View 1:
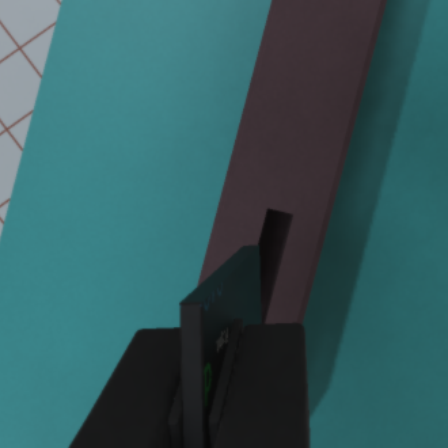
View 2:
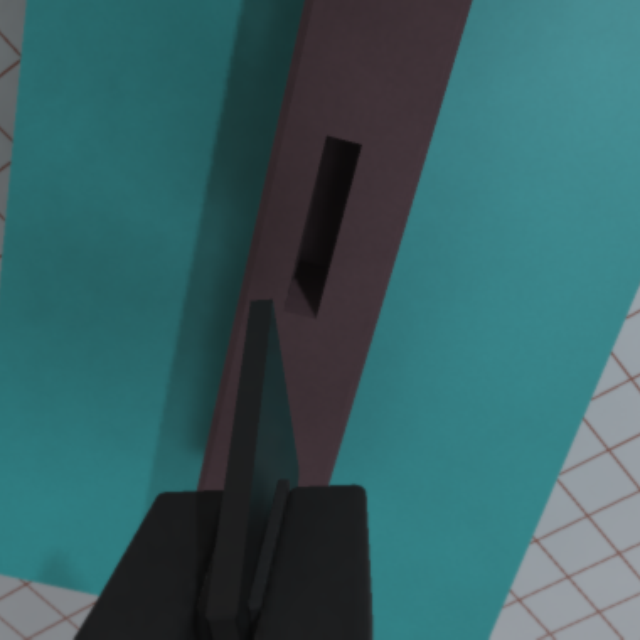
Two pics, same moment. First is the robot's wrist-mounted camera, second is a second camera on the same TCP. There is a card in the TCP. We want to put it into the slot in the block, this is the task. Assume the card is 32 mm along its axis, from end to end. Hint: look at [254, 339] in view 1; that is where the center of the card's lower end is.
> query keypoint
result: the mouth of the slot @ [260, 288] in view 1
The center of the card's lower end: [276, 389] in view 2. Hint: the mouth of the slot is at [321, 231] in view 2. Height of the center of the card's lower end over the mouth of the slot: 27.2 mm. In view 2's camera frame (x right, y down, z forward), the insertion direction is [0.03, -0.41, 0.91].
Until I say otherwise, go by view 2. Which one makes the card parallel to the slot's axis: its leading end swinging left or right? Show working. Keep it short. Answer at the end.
Leading end at [276, 389]
10 mm back along its center line: [268, 469]
If it were straight, that would be at [256, 459]
The difference has a component of 14.6 px right
At about 10.9 px/mm, that's 14.6 / 10.9 = 1.3 mm
Its back end leans asin(1.3 / 10) = 7° that way, so its leading end points left
Answer: right

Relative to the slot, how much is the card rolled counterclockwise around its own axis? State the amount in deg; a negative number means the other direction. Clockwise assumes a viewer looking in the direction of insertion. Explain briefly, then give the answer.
Across its leading end, its midline runs from [266, 389] to [287, 388]
Matched to the slot, that would run from [266, 387] to [286, 390]
So it's rolled about 17° counterclockwise
Answer: 17

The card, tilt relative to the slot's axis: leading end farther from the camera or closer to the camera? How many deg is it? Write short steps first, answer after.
If it were straight, the card would be seen about 40° from end-on
It's seen about 46° from end-on
Its back end leans 46 - 40 = 6° farther from the camera, so its leading end points closer to the camera
Answer: 6° closer

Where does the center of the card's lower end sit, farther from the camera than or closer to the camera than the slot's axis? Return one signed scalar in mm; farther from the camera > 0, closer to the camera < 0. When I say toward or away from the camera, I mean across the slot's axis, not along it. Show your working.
View 2: leading end at [276, 389], slot at [321, 231]
View 1: leading end at [254, 339], slot at [260, 288]
Let g be the gap along the axis, d the offset away from view 2's camera, and s the offset to the right in view 2
s ≈ 0.0 mm
In view 2 it looks 16.5 mm out along the axis: 0.52 g + 0.86 d = 16.5
In view 1 it looks 6.3 mm out along the axis: 0.33 g - 0.94 d - 0.11 s = 6.3
Solving: g = 27.1 mm, d = 2.8 mm
Answer: 2.8
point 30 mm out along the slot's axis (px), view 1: [247, 369]
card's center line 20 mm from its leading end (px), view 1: [221, 394]
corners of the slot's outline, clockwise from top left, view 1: [267, 208], [293, 214], [253, 368], [227, 362]
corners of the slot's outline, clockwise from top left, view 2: [326, 135], [362, 144], [316, 319], [283, 311]
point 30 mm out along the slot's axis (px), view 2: [277, 385]
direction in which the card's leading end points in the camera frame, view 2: [-0.07, -0.52, 0.85]
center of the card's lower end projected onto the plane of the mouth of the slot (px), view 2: [316, 249]
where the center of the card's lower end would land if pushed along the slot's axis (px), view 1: [264, 272]
